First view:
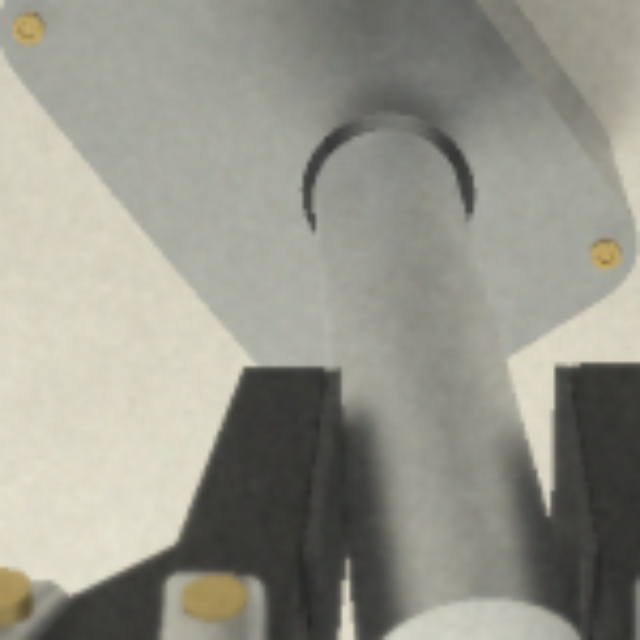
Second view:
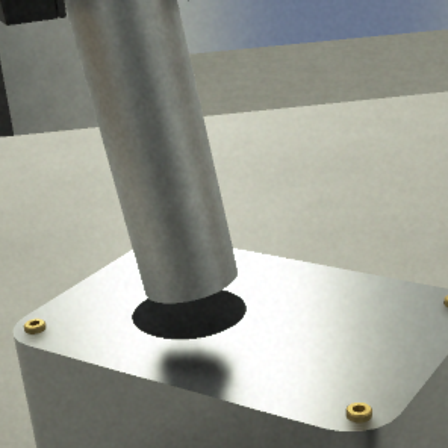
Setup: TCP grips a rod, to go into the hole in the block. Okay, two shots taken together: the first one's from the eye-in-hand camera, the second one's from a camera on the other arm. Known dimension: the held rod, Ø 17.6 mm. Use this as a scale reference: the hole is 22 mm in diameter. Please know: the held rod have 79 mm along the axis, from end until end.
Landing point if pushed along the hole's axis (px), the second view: (194, 318)
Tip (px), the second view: (191, 281)
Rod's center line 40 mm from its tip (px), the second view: (136, 61)
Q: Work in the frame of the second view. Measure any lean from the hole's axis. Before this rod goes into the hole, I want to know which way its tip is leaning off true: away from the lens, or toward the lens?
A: Toward the lens
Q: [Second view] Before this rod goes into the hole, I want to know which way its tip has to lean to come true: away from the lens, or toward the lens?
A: Away from the lens
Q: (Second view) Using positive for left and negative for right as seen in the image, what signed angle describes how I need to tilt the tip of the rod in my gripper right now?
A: 8.0°
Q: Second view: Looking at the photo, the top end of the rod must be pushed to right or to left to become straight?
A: right
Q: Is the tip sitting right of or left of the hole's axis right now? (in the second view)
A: Right
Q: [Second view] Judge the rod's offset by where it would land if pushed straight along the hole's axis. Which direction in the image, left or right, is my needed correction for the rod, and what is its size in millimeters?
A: Left, 0.9 mm
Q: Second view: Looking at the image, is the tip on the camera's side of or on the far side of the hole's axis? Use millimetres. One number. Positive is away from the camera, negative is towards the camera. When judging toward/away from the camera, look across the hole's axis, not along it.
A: -2.9
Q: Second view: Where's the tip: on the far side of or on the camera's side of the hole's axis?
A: Camera's side
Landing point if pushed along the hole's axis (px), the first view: (388, 172)
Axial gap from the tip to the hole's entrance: 7.6 mm
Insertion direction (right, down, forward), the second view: [0.06, 0.86, 0.50]
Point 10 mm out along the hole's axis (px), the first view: (385, 227)
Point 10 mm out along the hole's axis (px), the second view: (184, 263)
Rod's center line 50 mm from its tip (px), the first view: (431, 449)
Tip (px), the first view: (386, 195)
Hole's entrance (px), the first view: (388, 195)
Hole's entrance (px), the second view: (189, 311)
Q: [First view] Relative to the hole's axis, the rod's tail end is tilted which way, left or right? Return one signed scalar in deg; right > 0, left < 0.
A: +7.0
